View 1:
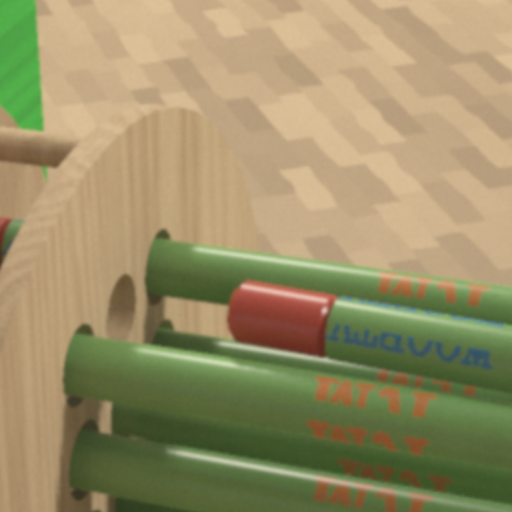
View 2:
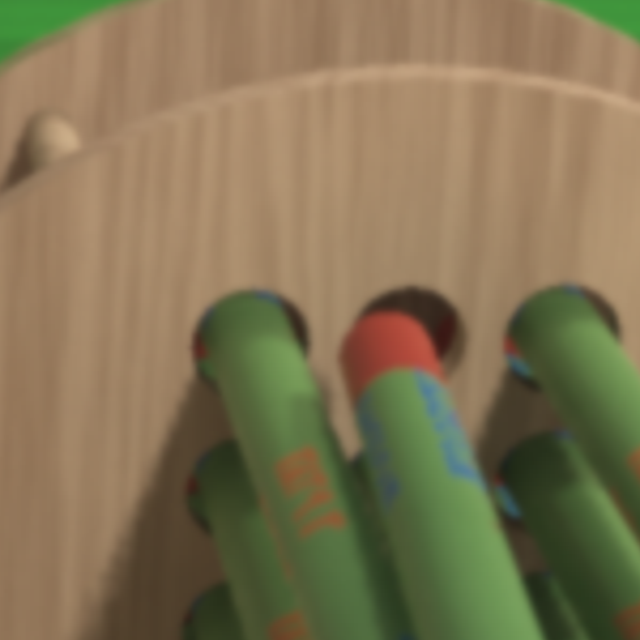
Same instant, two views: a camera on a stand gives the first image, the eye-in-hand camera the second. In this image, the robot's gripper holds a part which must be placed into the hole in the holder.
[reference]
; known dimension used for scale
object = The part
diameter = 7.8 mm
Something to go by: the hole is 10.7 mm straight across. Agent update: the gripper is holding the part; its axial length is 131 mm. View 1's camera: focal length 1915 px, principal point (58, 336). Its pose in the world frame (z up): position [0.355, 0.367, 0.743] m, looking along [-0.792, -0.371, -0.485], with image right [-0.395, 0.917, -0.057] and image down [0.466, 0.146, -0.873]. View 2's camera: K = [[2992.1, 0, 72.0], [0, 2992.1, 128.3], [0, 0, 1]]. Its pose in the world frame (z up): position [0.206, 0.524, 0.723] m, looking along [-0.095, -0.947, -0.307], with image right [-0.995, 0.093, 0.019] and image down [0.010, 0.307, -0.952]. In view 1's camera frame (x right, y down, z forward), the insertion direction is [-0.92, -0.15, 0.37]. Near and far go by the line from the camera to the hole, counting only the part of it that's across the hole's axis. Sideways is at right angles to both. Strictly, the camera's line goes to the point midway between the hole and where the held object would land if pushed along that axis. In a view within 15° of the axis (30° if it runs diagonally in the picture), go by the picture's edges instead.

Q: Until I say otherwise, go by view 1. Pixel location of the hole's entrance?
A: (120, 314)

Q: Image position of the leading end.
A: (236, 310)

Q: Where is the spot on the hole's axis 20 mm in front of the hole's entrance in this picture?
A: (266, 336)

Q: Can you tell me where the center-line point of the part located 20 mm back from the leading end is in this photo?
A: (391, 338)

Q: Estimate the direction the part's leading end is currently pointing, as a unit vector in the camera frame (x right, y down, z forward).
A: [-0.89, -0.17, 0.43]

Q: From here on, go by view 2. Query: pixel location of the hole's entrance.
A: (407, 342)

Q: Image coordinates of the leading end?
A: (383, 352)

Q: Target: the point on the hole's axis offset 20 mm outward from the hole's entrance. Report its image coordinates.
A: (455, 433)

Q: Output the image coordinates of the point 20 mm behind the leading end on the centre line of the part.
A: (416, 449)

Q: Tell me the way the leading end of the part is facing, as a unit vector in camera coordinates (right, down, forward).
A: [-0.02, -0.30, 0.95]

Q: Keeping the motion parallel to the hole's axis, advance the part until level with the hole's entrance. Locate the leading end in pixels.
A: (344, 275)

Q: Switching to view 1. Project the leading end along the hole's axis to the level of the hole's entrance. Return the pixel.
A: (101, 290)

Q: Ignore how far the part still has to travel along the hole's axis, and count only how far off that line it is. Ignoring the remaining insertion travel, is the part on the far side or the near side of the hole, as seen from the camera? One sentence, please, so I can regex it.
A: It is on the near side.

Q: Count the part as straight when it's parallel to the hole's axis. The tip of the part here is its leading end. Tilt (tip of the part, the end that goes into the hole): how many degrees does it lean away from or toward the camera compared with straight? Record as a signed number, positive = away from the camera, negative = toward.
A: 4°
